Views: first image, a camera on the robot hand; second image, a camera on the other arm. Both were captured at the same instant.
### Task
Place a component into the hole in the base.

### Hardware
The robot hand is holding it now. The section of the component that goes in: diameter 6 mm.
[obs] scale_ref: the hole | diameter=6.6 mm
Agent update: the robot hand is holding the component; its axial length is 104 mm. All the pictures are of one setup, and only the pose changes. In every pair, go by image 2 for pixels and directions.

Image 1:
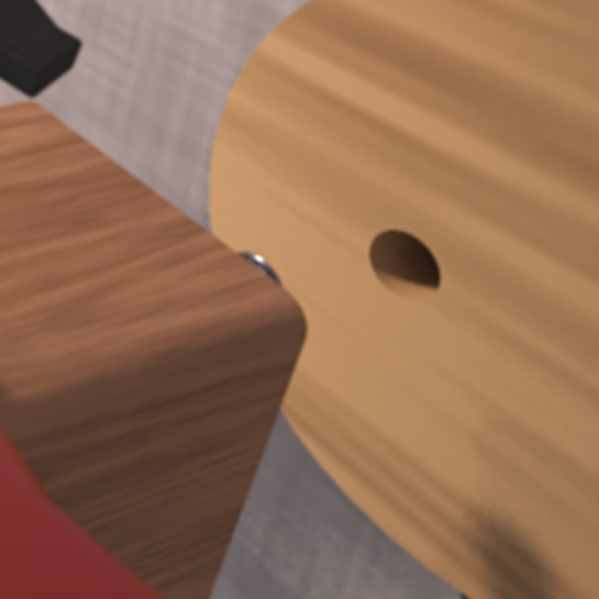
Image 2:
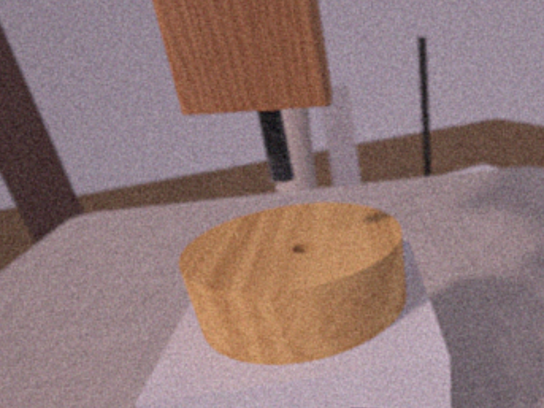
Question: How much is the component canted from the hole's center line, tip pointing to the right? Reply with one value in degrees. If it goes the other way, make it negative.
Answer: 0
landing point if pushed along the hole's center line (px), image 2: [297, 251]

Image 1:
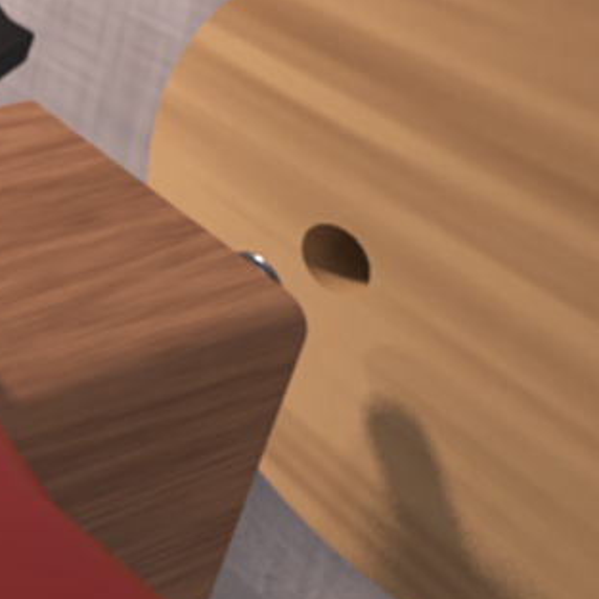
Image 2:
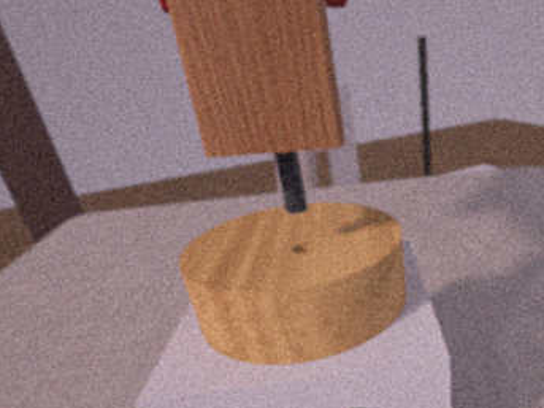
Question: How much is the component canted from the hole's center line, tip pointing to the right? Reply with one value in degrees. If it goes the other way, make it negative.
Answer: 0
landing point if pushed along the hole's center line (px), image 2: [304, 248]
